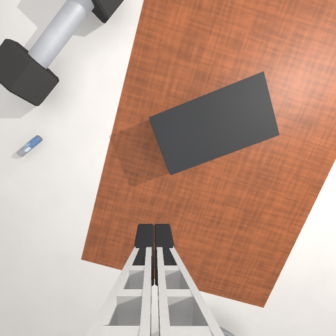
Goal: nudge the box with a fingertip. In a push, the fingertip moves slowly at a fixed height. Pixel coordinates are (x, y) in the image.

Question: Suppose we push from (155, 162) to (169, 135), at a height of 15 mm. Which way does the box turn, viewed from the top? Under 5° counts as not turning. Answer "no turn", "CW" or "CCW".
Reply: CW
